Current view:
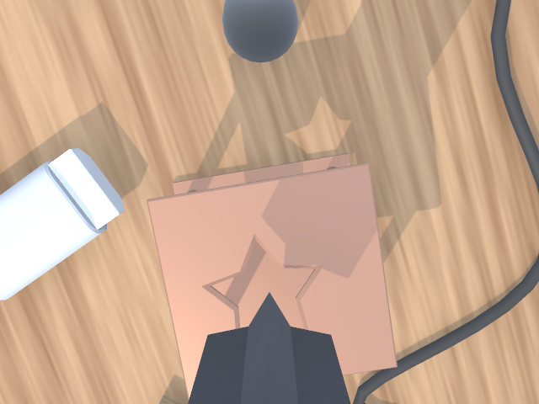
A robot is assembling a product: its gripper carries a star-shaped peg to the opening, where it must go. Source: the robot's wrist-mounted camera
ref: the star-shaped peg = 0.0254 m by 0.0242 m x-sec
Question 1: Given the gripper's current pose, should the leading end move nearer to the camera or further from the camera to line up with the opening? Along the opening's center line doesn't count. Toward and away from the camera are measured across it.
Nearer
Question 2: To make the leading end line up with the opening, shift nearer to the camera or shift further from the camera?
Nearer
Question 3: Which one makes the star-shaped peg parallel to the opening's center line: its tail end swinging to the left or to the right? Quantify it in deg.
0.0°
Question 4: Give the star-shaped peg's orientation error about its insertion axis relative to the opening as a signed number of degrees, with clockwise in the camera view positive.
9.5°
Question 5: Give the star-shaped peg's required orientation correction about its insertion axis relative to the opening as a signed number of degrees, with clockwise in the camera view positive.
-9.5°
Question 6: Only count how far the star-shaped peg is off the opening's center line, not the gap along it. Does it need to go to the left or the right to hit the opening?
left
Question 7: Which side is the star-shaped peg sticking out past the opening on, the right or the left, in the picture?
right
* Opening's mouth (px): [265, 295]
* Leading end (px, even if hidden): [269, 350]
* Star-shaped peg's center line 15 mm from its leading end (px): [269, 389]
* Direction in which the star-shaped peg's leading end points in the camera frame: [0.00, -0.15, 0.99]
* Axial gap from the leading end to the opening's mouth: 17.6 mm
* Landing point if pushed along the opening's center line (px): [269, 317]
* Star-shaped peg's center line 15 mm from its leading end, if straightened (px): [269, 389]
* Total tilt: 0.1°
